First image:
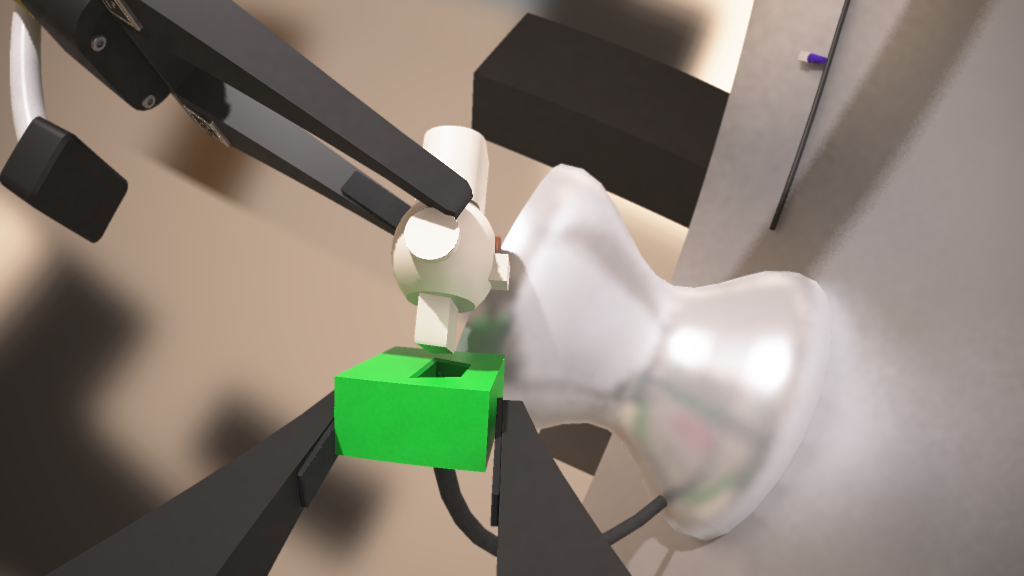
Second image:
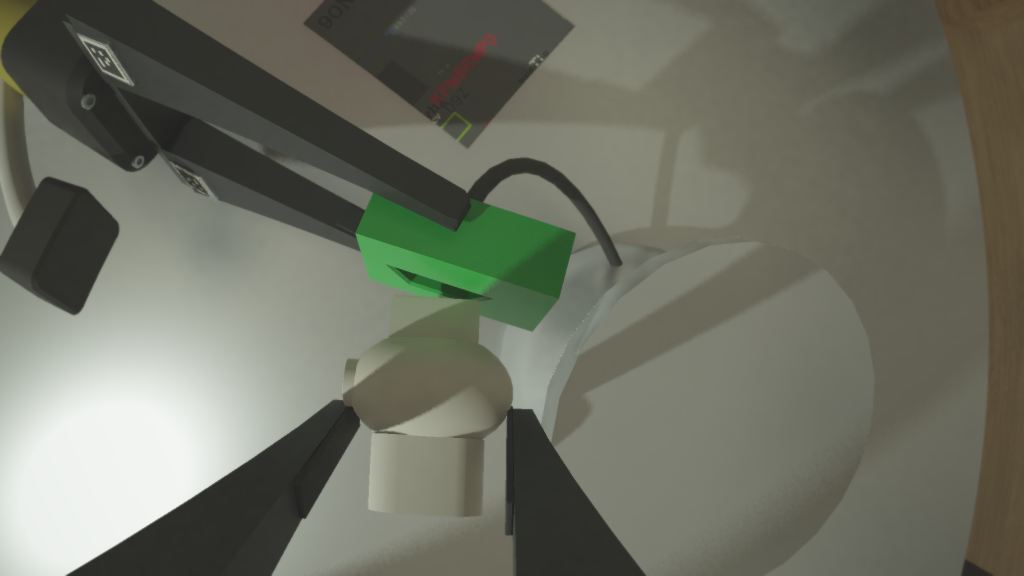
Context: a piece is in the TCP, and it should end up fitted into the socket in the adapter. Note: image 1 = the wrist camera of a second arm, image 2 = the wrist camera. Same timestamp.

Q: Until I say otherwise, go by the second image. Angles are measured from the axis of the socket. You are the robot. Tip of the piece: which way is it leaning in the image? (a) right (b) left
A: b
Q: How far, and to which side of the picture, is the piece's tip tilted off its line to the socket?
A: 14° to the left
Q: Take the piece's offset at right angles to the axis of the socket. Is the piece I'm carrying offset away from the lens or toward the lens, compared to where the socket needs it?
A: It's offset toward the lens.
